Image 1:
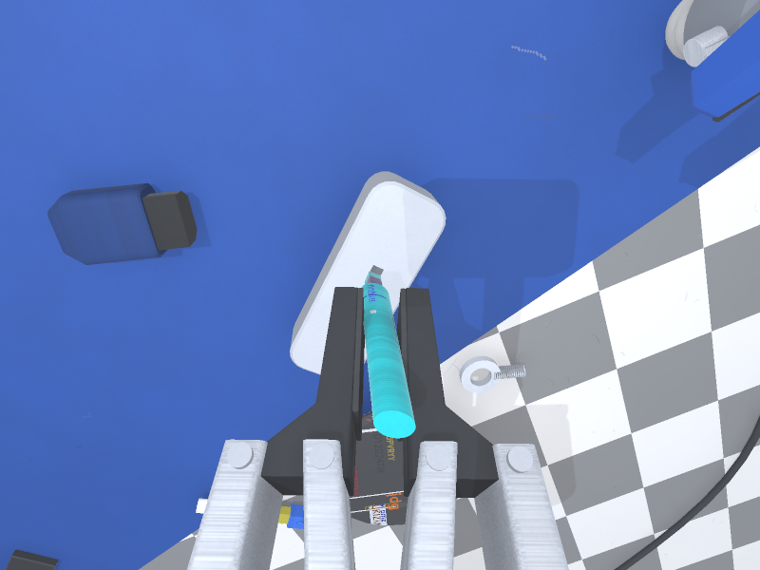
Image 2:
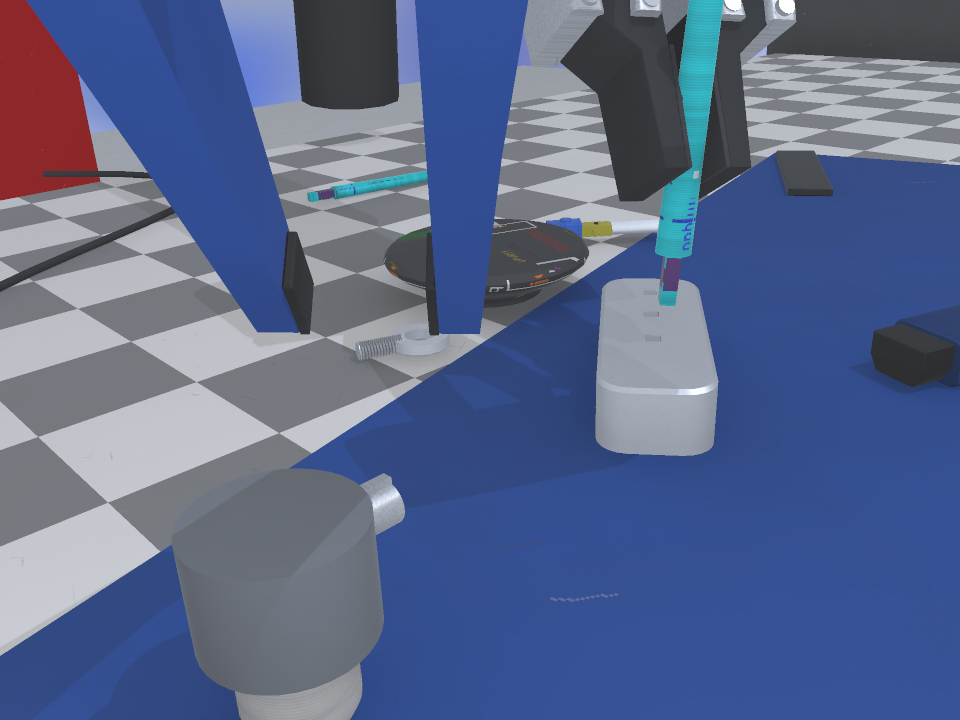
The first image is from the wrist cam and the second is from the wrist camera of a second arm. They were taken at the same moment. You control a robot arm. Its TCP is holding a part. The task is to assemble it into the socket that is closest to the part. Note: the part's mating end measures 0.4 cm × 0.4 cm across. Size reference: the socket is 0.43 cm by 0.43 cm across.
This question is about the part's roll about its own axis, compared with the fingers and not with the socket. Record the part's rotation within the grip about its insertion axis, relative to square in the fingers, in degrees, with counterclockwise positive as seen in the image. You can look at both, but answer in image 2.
-22°

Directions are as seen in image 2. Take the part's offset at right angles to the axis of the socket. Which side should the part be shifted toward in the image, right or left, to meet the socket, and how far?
Left, 3.1 mm

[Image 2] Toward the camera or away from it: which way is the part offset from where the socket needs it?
Toward

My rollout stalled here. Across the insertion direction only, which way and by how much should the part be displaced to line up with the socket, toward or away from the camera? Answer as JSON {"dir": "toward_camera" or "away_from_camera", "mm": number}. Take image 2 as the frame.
{"dir": "away_from_camera", "mm": 1.1}

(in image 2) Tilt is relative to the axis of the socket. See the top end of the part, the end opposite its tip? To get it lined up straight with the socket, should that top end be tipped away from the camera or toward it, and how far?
Away from the camera, 4 degrees.

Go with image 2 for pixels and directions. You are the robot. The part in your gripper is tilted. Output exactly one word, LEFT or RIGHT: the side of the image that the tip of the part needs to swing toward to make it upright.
RIGHT

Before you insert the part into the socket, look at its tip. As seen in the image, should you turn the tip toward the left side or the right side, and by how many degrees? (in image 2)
The right side, 4 degrees

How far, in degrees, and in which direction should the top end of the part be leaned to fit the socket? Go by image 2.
4° to the left
